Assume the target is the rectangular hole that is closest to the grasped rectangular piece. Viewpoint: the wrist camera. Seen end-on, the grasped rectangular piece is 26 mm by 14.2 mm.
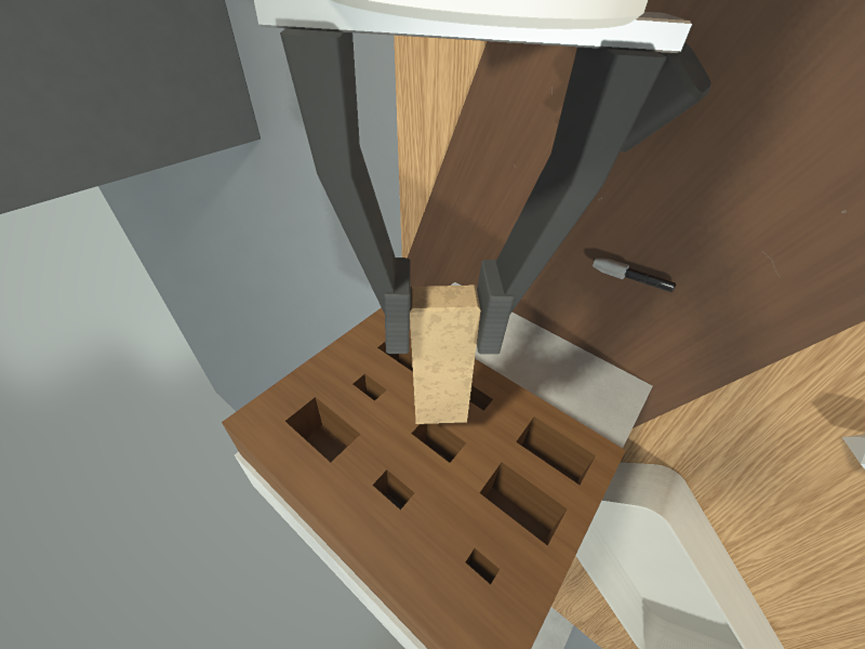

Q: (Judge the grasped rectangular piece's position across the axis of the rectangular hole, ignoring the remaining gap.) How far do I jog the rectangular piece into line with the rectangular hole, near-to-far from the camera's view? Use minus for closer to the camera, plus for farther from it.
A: -3.8 mm
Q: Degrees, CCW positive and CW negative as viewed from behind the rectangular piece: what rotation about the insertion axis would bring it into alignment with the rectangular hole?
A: -41°
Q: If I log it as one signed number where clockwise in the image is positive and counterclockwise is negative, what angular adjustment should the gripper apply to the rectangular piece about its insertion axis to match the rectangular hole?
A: 41°
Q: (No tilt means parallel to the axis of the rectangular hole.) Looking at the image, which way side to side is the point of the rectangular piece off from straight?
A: Right
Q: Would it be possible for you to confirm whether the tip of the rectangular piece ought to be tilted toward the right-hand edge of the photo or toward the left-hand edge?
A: It ought to be tilted toward the left-hand edge.
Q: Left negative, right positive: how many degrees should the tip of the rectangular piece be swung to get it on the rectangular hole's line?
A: -3°
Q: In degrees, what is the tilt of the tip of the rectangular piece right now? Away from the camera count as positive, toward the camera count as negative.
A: +2°
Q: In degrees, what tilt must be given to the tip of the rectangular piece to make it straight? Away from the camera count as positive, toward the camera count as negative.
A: -2°
